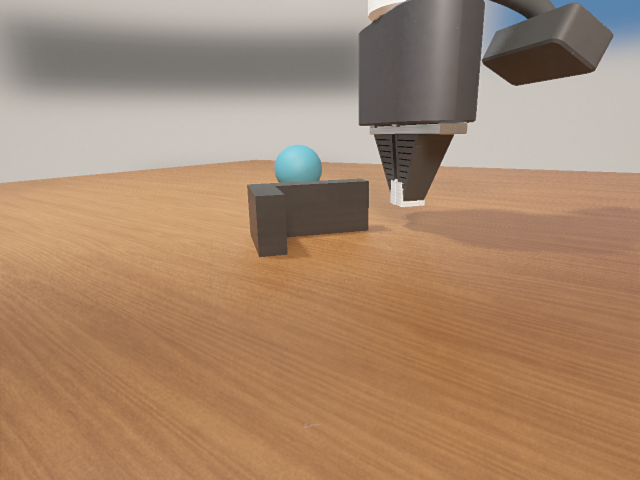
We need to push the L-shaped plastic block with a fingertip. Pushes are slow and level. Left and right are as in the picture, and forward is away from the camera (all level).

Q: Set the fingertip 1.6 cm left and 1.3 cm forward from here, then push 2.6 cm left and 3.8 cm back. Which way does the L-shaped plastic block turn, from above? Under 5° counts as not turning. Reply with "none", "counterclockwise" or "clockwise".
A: clockwise
